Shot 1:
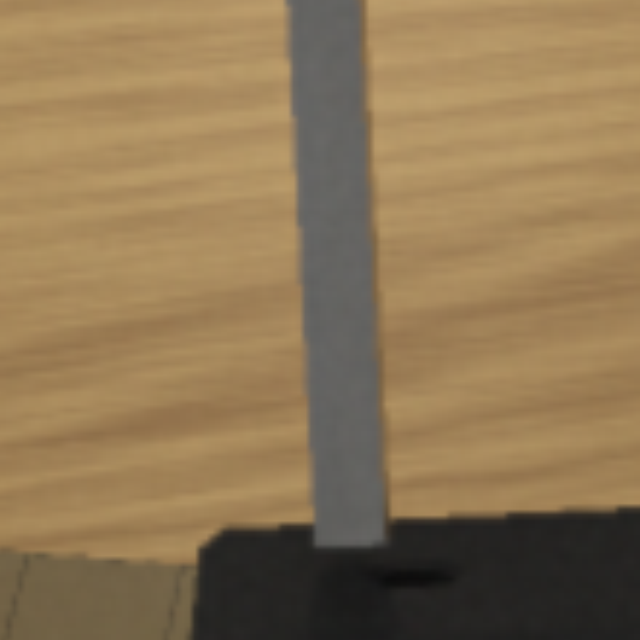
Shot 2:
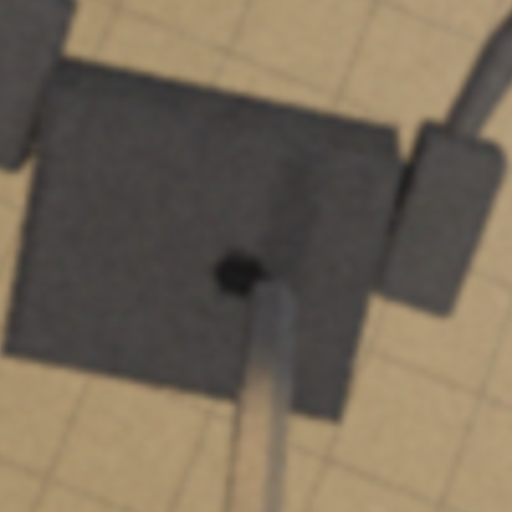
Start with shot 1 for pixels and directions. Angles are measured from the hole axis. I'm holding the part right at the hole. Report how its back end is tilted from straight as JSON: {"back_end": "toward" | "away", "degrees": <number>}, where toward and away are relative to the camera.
{"back_end": "away", "degrees": 7}

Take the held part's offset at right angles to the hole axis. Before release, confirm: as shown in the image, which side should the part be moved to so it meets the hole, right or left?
Right

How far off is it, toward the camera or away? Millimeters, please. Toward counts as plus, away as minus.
-1 mm

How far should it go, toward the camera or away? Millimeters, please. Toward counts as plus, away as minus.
+1 mm
